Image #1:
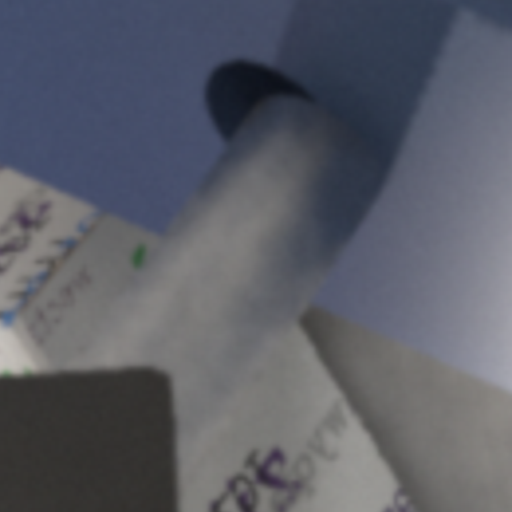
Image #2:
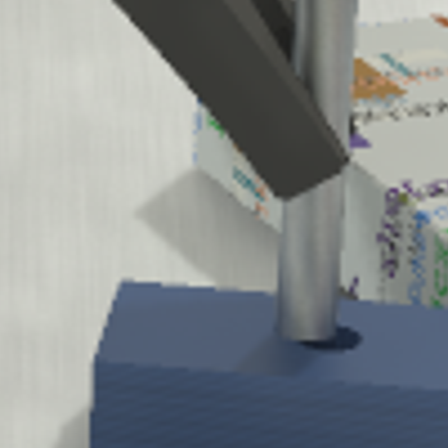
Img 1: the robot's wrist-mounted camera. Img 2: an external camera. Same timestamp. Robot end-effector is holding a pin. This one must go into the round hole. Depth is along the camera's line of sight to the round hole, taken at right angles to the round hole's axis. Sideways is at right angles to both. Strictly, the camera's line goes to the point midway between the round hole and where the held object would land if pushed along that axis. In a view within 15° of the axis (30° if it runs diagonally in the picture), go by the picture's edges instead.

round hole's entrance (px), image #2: (329, 337)
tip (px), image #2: (305, 331)
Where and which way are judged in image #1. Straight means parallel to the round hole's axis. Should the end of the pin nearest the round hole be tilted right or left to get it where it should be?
right
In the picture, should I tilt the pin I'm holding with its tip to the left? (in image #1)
No
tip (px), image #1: (316, 152)
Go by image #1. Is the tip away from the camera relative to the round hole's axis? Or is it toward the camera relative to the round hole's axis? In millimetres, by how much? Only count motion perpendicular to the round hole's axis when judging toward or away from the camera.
1.4 mm toward
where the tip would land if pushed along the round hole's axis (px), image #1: (321, 145)
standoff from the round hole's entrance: 0.6 mm
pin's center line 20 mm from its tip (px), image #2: (314, 184)
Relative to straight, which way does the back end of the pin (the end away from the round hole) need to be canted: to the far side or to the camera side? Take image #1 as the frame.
Camera side
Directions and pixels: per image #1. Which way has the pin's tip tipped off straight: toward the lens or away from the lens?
Toward the lens, by 5°.
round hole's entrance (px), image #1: (270, 123)
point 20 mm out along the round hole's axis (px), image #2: (337, 196)
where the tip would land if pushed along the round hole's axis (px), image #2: (304, 335)
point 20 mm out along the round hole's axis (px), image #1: (66, 376)
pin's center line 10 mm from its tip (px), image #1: (222, 288)
